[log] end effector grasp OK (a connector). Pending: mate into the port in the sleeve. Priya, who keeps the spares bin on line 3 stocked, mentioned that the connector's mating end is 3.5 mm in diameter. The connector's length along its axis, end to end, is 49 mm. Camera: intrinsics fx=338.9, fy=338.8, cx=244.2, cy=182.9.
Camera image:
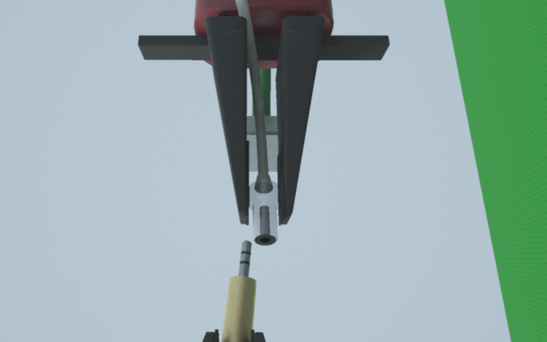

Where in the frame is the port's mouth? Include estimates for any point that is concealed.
x=265, y=240
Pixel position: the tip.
x=247, y=241
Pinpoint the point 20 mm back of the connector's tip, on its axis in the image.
x=241, y=299
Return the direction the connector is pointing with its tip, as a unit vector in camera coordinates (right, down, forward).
[0.10, -0.82, 0.57]
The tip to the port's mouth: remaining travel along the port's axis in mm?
1.6 mm
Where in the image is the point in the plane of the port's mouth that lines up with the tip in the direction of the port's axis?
x=247, y=237
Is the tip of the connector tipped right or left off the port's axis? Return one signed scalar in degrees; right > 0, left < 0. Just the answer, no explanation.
5
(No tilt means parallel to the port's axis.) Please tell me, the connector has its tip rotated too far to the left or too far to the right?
Too far to the right.
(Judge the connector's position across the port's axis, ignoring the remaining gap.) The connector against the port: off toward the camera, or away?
toward the camera
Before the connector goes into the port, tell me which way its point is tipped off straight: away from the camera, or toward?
Toward
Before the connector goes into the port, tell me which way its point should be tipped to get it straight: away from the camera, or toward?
Away
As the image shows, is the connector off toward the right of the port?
No
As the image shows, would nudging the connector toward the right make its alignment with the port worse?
No
